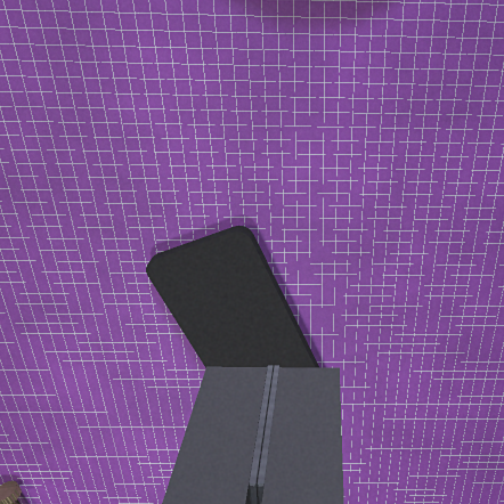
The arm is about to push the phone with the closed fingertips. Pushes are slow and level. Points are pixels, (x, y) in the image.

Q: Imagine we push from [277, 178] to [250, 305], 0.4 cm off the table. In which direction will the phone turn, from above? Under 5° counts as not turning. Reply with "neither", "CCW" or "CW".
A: CCW
